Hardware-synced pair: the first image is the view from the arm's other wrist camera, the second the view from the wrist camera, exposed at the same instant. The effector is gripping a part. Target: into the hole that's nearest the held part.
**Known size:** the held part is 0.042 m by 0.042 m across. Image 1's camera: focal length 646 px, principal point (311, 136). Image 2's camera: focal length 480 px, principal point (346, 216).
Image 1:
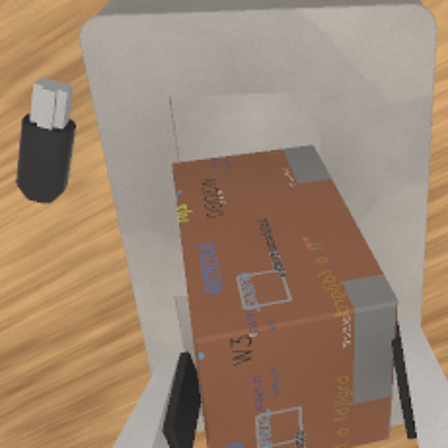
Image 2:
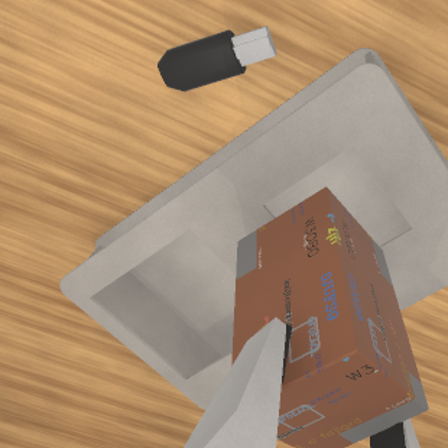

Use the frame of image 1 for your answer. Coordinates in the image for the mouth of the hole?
(249, 159)

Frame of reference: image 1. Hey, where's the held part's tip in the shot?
(248, 212)

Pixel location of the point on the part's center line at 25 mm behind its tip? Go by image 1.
(262, 261)

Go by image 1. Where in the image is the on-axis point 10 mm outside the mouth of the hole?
(246, 175)

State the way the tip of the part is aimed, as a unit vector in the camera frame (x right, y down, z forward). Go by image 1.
[-0.24, -0.44, 0.86]

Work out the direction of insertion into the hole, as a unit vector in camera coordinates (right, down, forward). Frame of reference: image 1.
[0.00, -0.47, 0.89]

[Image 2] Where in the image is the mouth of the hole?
(338, 217)

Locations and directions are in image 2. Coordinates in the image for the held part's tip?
(312, 245)

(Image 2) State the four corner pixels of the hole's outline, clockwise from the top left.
(262, 205), (352, 145), (412, 228), (326, 279)

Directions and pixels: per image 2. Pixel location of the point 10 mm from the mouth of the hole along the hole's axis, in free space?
(338, 228)

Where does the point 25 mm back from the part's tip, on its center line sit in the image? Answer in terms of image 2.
(318, 291)

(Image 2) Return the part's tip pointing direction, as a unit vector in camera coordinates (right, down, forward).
[-0.14, -0.63, 0.77]

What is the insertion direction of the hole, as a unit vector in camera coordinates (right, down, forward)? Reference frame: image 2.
[0.00, -0.47, 0.89]

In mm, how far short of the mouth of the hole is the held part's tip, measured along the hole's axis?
11.6 mm

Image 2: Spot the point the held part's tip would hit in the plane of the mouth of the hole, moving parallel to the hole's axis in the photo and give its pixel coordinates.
(314, 231)

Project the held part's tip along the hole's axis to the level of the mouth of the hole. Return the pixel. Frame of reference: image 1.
(251, 192)

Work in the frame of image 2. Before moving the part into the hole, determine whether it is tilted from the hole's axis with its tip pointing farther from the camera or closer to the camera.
closer

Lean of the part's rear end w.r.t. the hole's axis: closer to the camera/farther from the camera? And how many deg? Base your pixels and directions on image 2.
11 deg farther

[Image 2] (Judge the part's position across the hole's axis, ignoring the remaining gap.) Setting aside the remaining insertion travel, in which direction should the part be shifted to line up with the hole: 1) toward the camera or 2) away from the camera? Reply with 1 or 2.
1

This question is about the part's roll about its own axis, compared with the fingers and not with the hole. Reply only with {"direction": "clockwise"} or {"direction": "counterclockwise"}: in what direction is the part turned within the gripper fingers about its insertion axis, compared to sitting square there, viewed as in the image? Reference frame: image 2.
{"direction": "clockwise"}

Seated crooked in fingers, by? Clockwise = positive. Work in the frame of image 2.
+11°

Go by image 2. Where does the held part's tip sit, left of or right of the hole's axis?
left

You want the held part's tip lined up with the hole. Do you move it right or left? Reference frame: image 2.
right

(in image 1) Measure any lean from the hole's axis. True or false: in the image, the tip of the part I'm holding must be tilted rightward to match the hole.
True
